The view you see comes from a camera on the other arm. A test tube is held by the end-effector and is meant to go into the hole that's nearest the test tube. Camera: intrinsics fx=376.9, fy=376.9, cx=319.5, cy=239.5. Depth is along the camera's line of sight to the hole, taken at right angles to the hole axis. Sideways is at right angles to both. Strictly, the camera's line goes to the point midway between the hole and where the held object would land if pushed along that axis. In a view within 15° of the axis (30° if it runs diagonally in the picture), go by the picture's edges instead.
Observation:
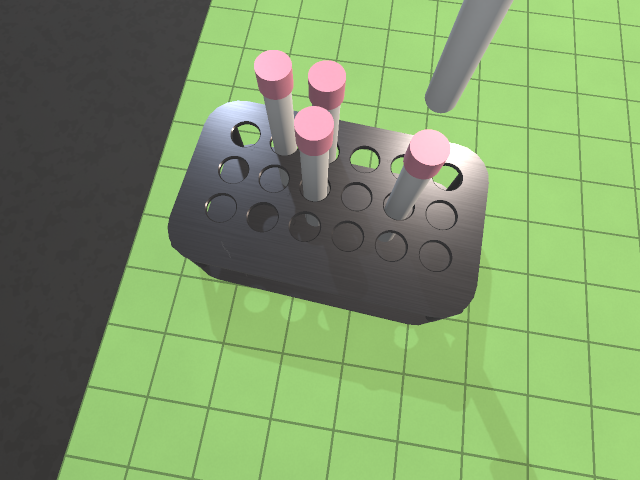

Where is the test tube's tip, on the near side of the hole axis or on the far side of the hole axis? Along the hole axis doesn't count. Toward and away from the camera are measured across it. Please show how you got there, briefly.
Bottom at [439, 100], hole at [405, 167]
Gap along the axis ≈ 39.4 mm
Pushed straight in, it lands at [408, 167]
Its miss has a component of 1.6 px to the far side
Scale that way ≈ 2.31 px/mm
Offset = 1.6 / 2.31 = 0.7 mm
Answer: far side

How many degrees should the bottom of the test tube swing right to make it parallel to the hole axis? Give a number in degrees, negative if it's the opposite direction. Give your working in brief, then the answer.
Bottom at [439, 100]
30 mm back along its center line: [484, 8]
If it were straight, that would be at [484, 8]
The difference has a component of 0.1 px right
At about 4.84 px/mm, that's 0.1 / 4.84 = 0.0 mm
Its rear end leans asin(0.0 / 30) = 0° that way
Answer: 0

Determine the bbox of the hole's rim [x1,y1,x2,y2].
[391, 155, 420, 180]

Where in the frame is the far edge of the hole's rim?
[411, 156]

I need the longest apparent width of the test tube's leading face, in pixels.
29 px

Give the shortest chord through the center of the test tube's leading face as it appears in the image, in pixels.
24 px

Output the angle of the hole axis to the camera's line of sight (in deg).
31 degrees

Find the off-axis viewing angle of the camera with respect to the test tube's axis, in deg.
40 degrees

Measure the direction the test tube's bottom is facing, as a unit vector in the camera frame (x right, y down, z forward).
[-0.01, 0.29, 0.96]
